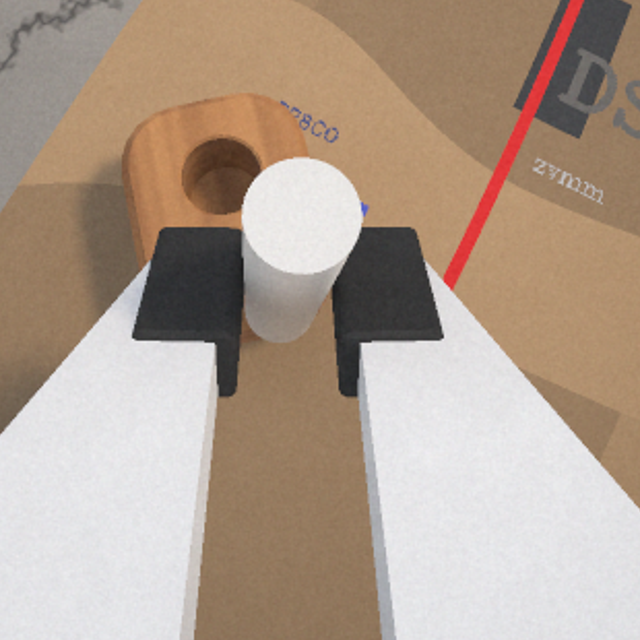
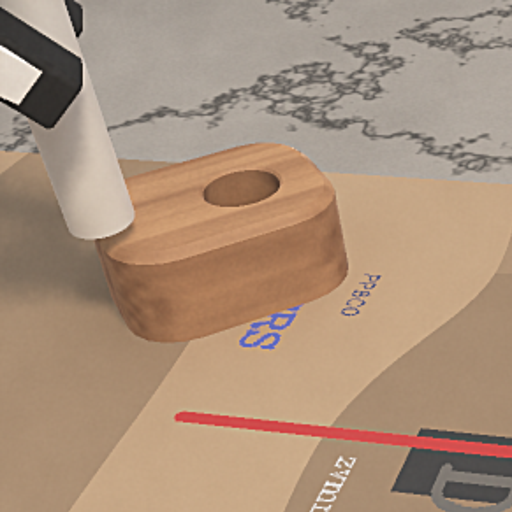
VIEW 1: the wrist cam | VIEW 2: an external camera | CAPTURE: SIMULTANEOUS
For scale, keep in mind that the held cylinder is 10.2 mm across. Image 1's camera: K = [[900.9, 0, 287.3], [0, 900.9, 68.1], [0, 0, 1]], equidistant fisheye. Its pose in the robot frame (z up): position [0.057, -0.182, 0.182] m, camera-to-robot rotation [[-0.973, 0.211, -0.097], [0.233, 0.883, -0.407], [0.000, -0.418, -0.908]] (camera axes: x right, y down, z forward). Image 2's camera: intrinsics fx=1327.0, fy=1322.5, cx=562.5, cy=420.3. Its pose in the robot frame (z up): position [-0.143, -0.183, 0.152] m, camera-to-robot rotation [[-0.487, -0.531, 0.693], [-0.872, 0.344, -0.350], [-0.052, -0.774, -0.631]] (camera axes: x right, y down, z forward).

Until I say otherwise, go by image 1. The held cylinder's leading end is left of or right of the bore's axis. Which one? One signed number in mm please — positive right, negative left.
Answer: 9.4
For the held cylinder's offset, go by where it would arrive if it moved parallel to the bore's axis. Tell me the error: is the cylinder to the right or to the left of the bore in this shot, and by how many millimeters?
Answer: To the right, 9.4 millimeters
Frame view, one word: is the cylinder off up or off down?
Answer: down
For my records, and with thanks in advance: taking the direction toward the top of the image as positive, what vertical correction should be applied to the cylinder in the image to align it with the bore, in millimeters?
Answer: +21.8 mm
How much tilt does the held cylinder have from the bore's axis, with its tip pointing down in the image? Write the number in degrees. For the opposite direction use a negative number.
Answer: -2
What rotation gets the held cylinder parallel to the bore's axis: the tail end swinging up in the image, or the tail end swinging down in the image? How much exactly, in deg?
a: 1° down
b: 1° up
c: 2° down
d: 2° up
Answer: d
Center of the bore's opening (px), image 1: (220, 175)
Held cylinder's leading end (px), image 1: (279, 308)
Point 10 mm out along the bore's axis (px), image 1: (216, 154)
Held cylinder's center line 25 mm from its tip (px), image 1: (286, 280)
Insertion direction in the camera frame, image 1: [0.00, 0.42, 0.91]
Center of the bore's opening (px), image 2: (241, 186)
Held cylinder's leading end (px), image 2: (101, 220)
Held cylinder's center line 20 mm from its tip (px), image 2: (60, 105)
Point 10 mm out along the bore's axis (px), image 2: (228, 131)
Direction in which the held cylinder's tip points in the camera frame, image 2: [0.07, 0.74, 0.67]
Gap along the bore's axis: 3.2 mm
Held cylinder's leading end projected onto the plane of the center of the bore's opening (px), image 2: (107, 238)
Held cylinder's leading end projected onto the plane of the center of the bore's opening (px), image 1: (279, 312)
